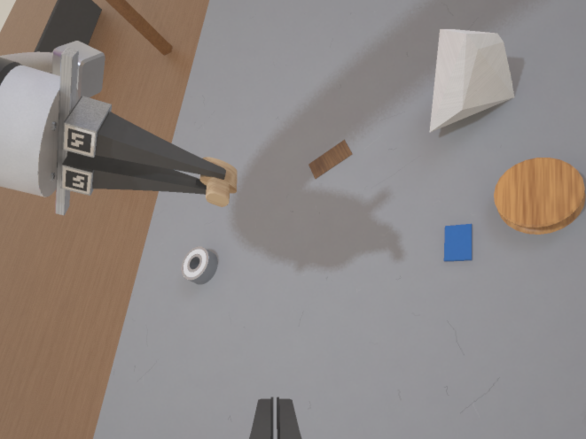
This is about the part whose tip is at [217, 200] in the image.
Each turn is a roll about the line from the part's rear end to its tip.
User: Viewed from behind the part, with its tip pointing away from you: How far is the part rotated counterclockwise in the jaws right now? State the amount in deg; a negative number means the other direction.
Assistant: 8.8
